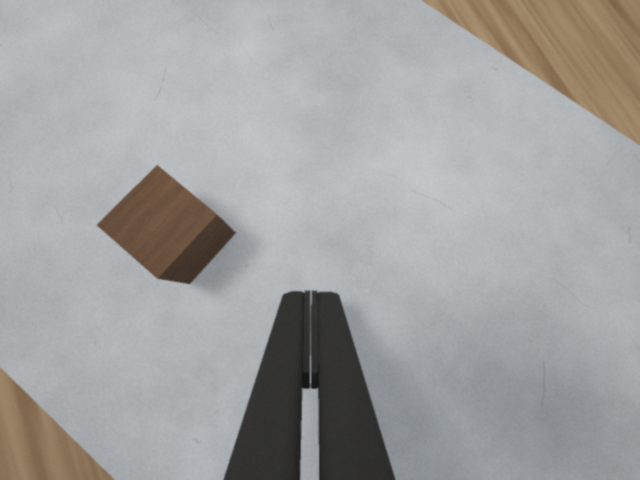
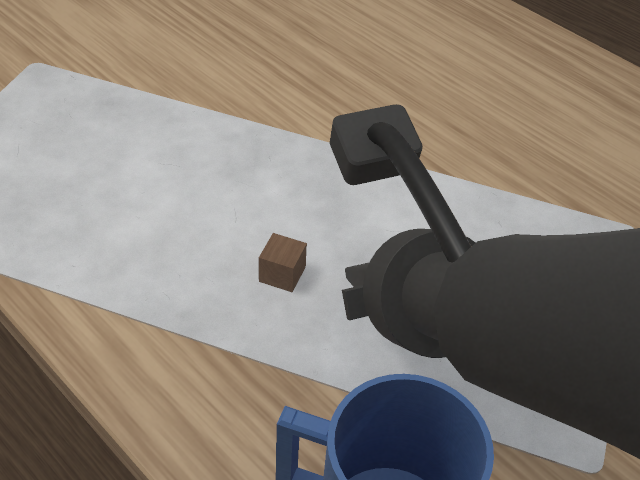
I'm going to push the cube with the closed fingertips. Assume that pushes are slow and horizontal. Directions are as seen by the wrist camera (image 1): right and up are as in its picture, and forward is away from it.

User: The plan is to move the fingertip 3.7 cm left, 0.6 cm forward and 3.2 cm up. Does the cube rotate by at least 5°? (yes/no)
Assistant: yes

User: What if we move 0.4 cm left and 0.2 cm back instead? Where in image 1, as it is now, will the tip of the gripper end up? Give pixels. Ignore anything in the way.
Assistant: (298, 299)
